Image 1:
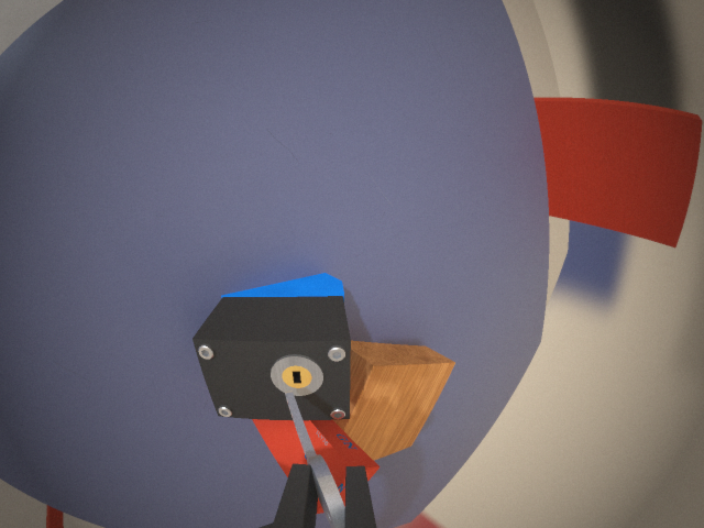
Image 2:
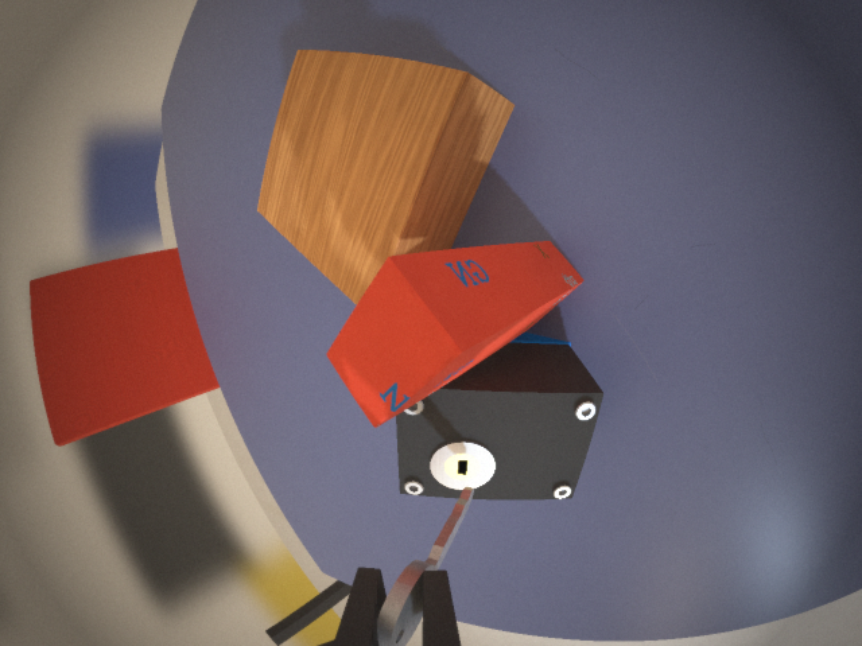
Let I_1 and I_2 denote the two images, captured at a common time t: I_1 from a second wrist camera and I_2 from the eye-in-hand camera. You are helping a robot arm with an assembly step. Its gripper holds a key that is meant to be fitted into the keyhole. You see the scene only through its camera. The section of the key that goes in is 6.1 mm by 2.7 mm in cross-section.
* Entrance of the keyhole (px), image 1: (296, 377)
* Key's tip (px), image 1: (288, 392)
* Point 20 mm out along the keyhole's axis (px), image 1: (293, 413)
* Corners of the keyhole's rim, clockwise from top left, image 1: (292, 371), (300, 371), (301, 383), (293, 383)
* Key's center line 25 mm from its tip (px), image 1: (306, 443)
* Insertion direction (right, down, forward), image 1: [-0.10, -0.30, 0.95]
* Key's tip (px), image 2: (469, 489)
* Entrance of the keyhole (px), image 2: (462, 467)
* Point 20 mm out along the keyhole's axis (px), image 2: (460, 512)
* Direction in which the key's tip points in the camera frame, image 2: [0.39, -0.26, 0.89]
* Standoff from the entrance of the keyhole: 9.8 mm
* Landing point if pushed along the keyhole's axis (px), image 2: (470, 468)
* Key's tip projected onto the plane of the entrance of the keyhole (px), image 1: (290, 376)

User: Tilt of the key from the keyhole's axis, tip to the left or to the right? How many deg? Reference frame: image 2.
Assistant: Right, 17 degrees

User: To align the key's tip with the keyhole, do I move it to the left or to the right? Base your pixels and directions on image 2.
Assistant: Left

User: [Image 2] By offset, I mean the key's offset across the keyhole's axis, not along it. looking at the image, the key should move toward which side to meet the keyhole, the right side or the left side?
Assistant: the left side

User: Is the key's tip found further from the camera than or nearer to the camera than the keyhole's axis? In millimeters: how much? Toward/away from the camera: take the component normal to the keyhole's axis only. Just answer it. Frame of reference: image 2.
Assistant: Further, 0.5 mm

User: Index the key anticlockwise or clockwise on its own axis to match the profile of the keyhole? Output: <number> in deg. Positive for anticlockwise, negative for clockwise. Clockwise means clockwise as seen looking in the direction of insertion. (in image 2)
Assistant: -1
